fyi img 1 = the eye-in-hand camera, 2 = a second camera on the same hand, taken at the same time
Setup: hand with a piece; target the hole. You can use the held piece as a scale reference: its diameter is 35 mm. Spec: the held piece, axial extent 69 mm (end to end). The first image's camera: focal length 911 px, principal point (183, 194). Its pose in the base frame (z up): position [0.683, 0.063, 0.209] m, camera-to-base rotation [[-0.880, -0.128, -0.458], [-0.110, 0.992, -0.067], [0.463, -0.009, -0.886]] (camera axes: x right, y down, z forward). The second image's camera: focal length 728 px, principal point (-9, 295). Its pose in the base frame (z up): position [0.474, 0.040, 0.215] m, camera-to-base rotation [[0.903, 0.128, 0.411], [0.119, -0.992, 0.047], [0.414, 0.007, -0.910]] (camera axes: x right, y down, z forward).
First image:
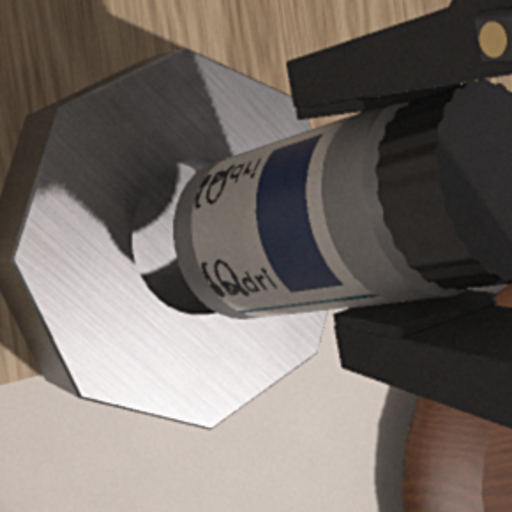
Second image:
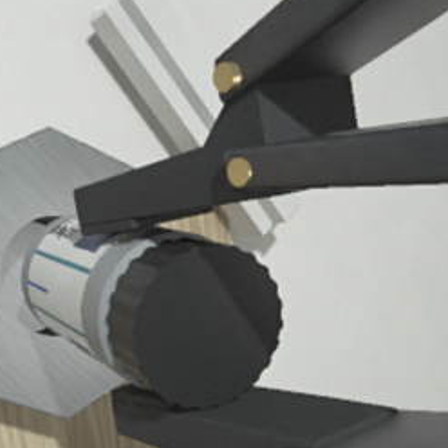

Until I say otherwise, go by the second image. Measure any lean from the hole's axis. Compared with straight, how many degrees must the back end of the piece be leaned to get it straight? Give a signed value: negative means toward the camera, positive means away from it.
+9.4°
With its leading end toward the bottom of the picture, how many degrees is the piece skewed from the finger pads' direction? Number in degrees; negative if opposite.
-8.0
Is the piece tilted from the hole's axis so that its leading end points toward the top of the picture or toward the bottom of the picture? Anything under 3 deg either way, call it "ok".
up
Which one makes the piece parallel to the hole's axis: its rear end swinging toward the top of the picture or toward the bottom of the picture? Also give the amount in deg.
9.6 deg up
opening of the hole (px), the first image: (203, 236)
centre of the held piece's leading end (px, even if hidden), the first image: (232, 240)
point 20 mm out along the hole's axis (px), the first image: (249, 239)
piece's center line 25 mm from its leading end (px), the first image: (311, 222)
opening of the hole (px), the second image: (55, 275)
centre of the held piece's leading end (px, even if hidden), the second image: (77, 273)
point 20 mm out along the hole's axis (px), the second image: (91, 274)
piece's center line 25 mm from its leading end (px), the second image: (114, 289)
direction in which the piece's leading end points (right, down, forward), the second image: [-0.26, -0.18, 0.95]
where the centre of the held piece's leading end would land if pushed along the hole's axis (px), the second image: (55, 274)
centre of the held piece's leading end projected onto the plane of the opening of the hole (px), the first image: (204, 238)
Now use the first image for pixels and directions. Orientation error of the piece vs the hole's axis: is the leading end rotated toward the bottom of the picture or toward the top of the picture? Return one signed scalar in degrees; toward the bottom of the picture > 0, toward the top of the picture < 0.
10.7
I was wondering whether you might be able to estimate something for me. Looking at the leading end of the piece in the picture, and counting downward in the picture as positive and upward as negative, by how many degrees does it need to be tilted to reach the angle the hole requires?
-10.7°
